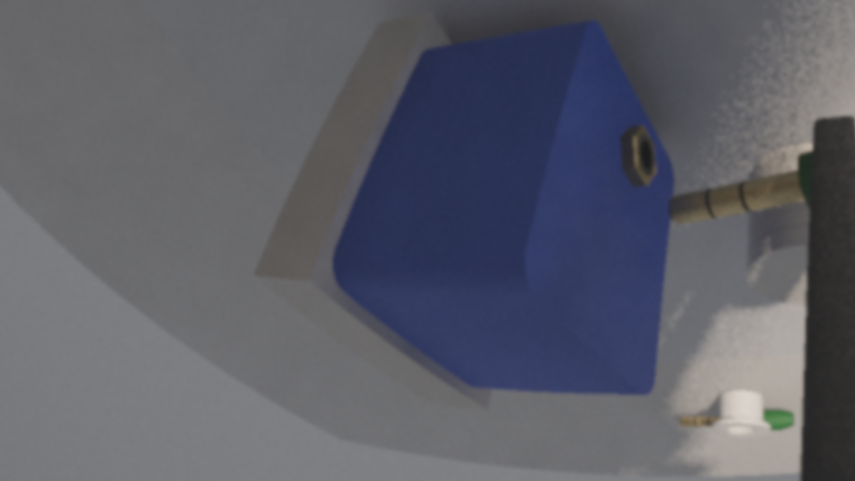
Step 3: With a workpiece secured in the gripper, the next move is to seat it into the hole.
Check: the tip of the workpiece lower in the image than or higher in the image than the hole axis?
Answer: lower
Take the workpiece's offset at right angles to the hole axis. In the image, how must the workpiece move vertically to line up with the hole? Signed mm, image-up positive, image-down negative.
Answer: +13 mm
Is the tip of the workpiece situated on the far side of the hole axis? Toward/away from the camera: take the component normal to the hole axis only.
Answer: no
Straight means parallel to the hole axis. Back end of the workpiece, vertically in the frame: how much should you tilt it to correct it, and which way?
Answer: 5.1°, down
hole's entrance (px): x=646, y=155
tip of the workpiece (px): x=672, y=211
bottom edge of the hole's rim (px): x=648, y=170
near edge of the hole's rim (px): x=641, y=155
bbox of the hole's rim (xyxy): [640, 140, 651, 170]
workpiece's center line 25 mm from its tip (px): x=784, y=188
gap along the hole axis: 8 mm
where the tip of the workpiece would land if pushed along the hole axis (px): x=638, y=214
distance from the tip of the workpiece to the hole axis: 16 mm
